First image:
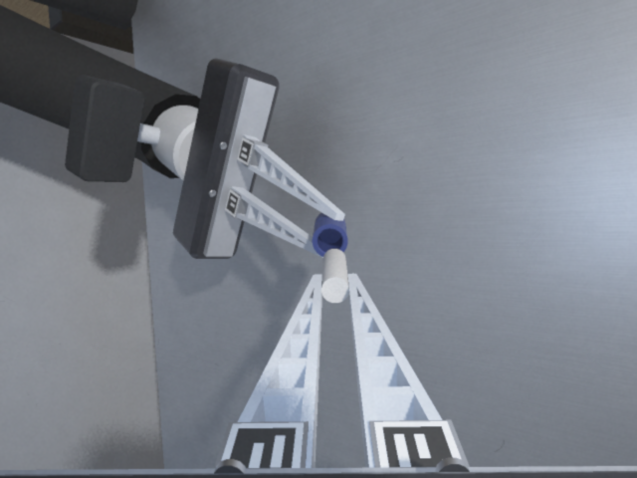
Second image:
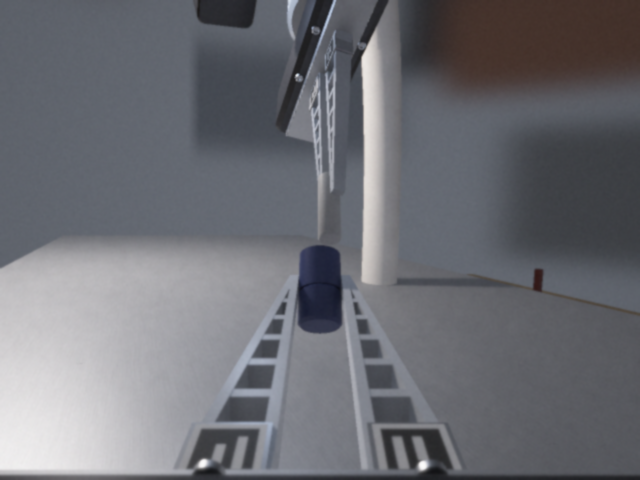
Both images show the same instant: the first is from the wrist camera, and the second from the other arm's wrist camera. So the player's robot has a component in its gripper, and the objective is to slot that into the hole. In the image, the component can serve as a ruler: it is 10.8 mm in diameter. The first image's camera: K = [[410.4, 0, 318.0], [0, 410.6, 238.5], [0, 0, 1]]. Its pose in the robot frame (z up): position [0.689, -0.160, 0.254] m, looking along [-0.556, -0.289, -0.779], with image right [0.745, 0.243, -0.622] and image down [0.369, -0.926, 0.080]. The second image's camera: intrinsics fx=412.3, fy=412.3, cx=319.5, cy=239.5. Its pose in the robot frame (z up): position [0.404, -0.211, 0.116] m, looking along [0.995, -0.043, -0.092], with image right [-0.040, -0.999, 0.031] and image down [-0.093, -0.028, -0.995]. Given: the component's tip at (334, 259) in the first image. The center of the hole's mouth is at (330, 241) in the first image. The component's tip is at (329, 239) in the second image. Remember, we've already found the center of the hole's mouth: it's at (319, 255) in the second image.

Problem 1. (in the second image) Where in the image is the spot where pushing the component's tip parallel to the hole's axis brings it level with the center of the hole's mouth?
(330, 260)
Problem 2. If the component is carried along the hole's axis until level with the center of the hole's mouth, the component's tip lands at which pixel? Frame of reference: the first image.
(334, 251)
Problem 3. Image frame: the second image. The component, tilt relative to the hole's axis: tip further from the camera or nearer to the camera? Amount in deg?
0 deg
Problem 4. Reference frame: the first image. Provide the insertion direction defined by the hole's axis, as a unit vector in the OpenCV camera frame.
[0.03, -0.29, 0.96]
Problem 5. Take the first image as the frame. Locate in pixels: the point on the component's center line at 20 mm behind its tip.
(334, 274)
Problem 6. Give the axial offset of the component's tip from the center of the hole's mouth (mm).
11
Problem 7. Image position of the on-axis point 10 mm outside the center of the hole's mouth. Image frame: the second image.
(319, 236)
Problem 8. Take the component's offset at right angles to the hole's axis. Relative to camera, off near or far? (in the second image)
Far
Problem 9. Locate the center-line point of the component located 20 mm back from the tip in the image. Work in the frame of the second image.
(329, 204)
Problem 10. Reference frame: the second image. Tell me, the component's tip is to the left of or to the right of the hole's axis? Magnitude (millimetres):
4 mm right
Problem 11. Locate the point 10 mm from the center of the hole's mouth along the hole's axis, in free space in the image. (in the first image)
(330, 247)
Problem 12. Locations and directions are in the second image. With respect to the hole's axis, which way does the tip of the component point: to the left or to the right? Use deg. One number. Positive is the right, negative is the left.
0
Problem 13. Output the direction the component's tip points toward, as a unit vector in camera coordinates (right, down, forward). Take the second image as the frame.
[0.00, 0.84, -0.54]
